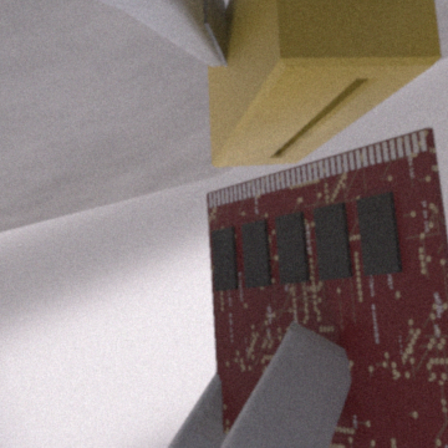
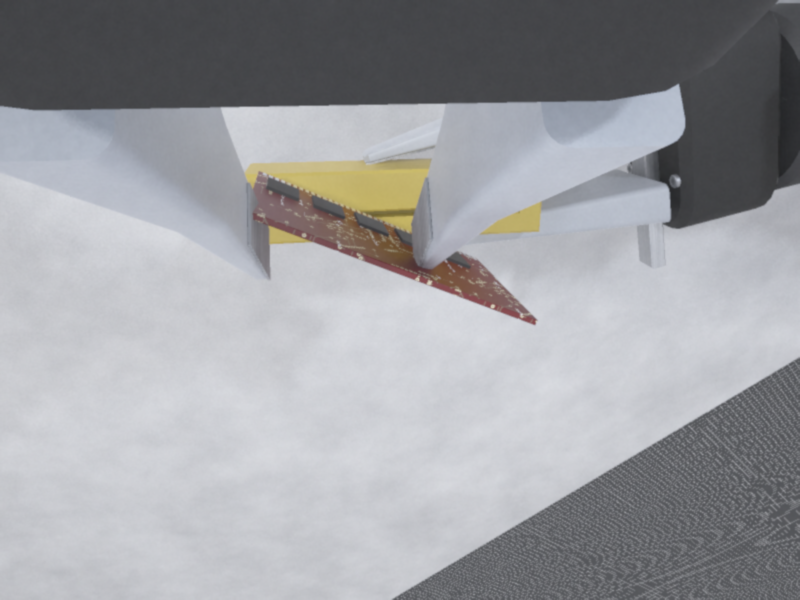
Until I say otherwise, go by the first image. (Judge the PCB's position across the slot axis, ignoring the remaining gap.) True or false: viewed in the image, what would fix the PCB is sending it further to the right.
True
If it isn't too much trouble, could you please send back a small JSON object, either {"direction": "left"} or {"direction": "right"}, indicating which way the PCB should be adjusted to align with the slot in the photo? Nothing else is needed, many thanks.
{"direction": "right"}
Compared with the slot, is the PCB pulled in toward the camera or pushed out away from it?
Pushed out
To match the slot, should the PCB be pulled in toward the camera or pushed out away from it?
Pulled in
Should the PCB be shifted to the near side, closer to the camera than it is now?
Yes
